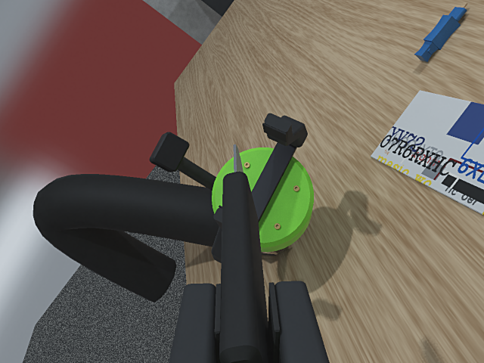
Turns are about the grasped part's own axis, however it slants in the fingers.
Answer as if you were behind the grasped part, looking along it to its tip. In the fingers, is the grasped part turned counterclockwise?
Yes

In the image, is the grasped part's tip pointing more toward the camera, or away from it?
Away

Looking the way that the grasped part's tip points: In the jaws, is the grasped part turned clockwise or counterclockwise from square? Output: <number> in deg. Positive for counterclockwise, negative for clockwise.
12
